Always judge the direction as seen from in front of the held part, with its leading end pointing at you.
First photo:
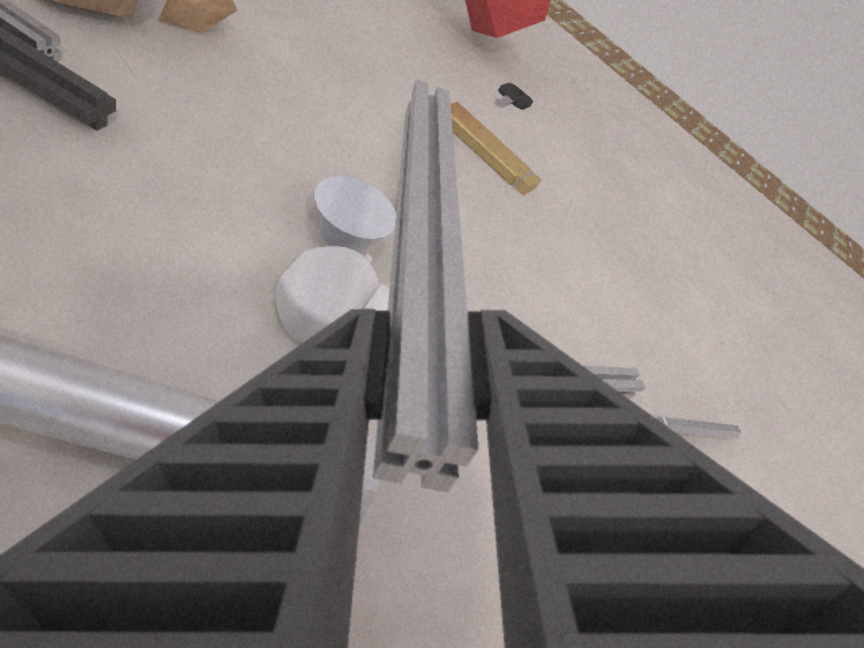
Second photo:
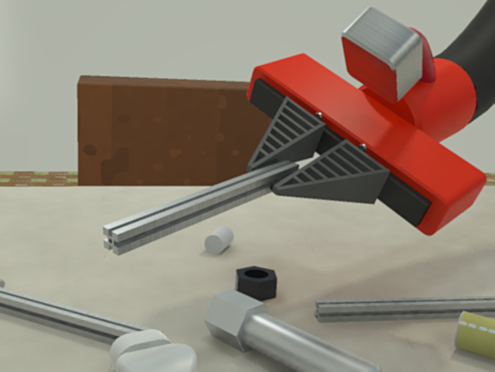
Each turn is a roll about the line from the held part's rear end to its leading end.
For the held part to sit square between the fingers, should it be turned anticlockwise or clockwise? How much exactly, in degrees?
clockwise, 19°
